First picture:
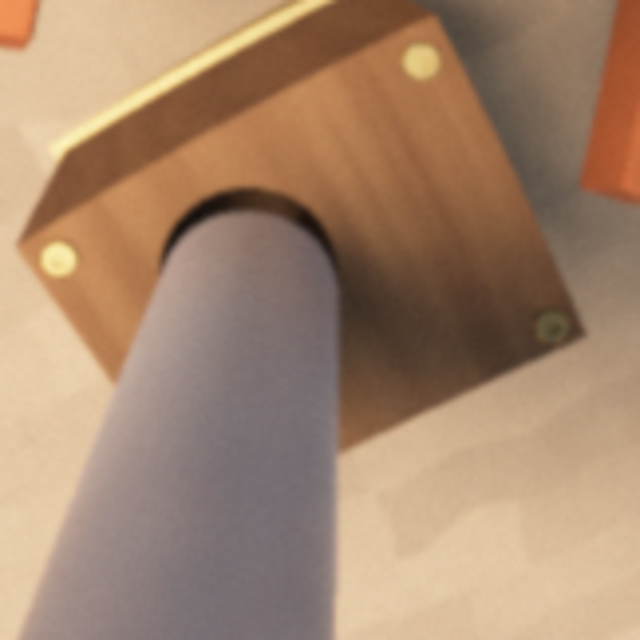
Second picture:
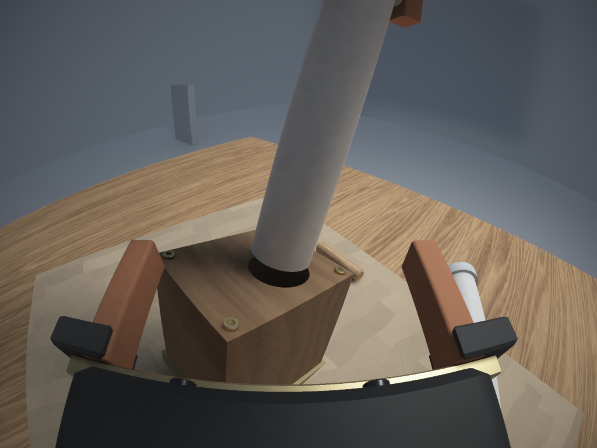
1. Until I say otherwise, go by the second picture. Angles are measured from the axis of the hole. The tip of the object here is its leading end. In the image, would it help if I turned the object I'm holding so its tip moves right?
Yes
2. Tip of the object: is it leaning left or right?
Left.
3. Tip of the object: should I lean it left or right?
Right.
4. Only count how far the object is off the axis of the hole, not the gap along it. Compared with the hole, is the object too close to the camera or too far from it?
Too far
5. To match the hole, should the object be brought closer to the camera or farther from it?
Closer
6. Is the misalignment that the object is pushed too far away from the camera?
Yes
